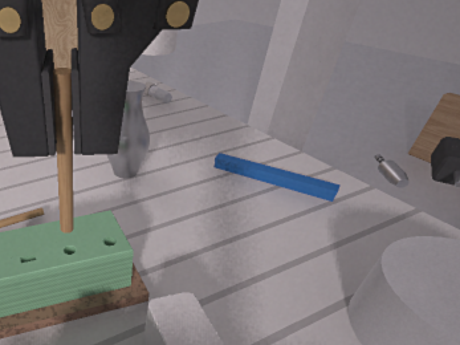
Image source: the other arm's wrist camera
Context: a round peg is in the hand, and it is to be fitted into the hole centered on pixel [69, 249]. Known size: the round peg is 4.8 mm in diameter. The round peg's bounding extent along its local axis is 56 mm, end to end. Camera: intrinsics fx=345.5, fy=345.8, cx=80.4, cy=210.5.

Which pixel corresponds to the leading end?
[66, 228]
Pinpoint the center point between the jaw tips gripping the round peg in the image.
[65, 138]
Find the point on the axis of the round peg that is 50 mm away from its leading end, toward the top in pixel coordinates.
[63, 92]
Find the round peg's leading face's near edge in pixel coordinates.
[67, 233]
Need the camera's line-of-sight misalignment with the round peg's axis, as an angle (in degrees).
44°
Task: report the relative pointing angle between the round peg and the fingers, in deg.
5°
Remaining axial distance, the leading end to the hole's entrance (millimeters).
22.5 mm
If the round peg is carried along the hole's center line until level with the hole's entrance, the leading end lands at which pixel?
[70, 271]
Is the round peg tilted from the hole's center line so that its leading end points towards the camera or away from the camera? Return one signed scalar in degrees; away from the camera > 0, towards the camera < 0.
5
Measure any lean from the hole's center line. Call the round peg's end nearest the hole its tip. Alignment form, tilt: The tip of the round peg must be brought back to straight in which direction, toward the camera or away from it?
The tip must be brought back 5° toward the camera.
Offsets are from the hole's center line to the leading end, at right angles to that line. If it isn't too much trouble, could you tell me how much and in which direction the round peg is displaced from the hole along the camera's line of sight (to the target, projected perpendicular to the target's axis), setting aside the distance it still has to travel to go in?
12.1 mm toward the camera
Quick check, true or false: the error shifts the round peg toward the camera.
True
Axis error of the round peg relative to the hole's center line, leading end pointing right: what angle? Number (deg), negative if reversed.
-2
